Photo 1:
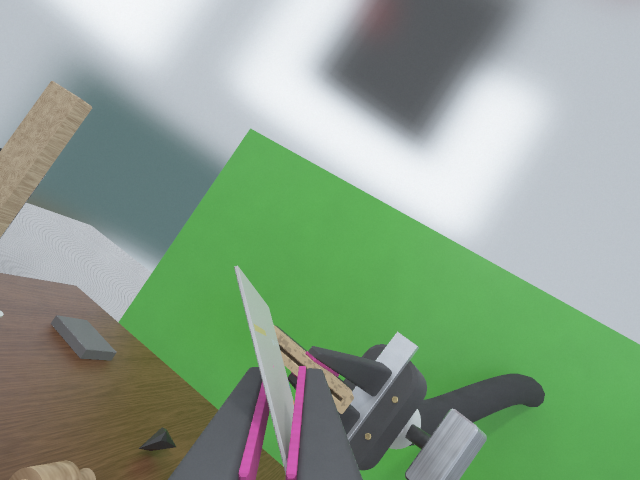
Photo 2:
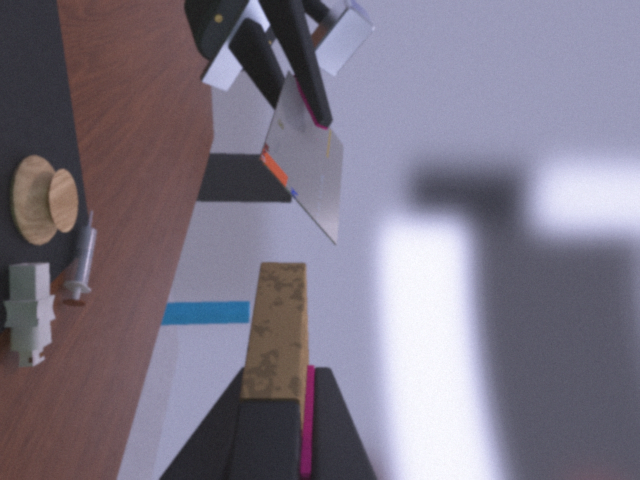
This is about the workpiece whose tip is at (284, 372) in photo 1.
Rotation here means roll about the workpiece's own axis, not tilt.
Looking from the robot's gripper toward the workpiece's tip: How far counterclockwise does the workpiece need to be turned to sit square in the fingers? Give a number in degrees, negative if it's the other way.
-18

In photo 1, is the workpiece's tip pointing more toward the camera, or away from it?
away

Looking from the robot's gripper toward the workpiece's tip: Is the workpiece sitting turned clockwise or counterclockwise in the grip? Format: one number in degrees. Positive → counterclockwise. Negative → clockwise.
18

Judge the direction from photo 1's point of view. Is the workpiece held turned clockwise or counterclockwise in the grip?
counterclockwise

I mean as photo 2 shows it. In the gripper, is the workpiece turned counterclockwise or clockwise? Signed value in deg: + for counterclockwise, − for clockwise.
-18
